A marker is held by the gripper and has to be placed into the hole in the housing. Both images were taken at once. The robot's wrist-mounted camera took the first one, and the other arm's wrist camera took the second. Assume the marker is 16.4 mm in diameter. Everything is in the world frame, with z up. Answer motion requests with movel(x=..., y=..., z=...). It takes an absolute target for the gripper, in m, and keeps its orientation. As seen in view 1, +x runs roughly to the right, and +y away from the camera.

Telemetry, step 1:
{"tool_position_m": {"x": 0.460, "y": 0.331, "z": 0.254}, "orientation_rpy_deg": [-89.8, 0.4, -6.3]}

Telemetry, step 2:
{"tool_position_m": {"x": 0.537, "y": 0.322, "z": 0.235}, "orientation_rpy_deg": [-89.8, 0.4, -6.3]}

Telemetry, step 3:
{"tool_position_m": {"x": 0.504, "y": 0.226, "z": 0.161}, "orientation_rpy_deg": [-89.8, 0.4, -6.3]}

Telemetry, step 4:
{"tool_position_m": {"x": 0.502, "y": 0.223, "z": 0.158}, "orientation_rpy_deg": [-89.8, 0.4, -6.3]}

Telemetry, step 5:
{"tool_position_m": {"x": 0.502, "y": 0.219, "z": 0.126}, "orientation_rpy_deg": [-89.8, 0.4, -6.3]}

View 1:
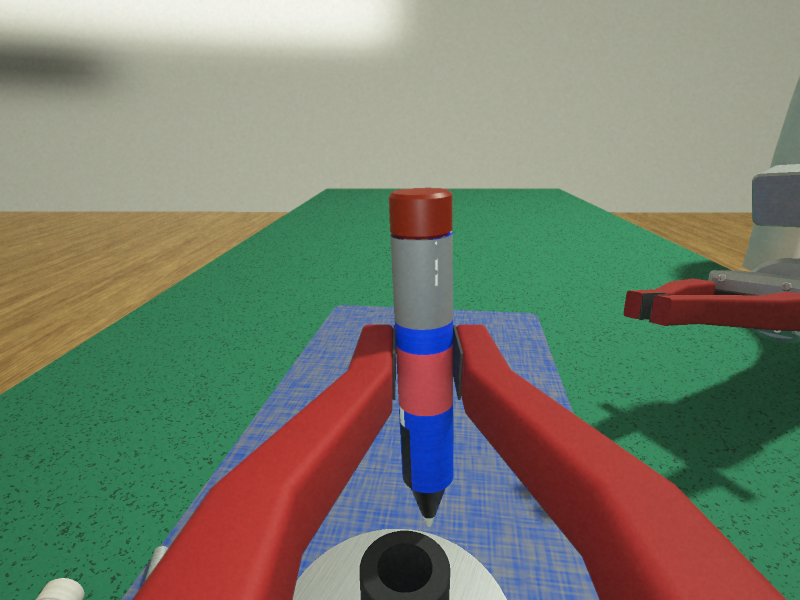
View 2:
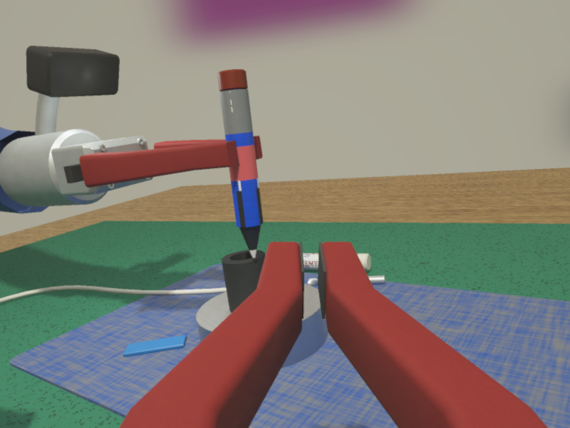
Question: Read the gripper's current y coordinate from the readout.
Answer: 0.219 m
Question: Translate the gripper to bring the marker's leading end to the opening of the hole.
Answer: movel(x=0.492, y=0.206, z=0.124)
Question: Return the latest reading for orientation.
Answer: [-89.8, 0.4, -6.3]
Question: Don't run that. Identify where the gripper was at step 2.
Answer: {"x": 0.537, "y": 0.322, "z": 0.235}
